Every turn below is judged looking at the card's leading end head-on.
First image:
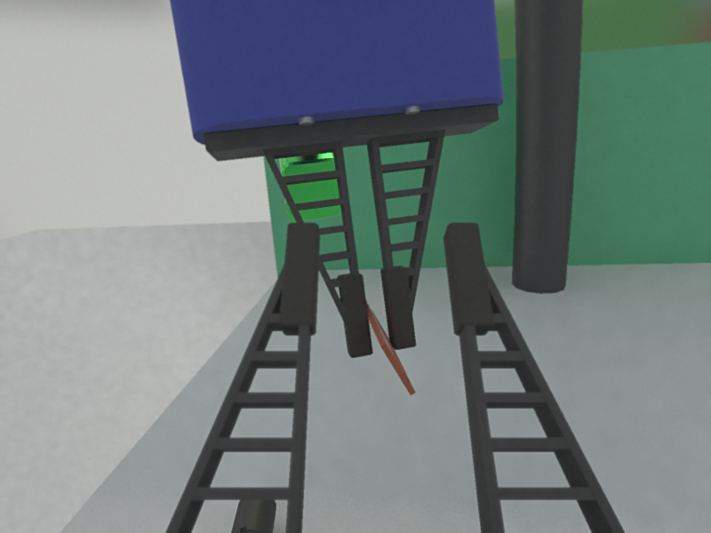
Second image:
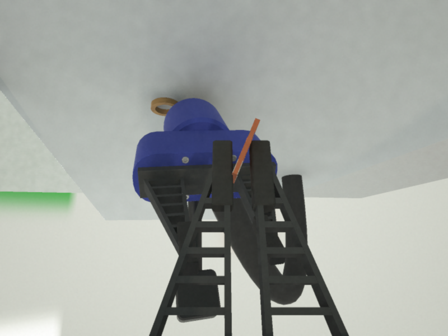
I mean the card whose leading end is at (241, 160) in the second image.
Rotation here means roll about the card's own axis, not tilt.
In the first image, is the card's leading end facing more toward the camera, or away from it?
Toward

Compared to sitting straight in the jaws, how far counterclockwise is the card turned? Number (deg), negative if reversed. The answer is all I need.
23

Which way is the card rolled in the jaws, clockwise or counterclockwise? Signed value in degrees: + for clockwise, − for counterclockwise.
-23
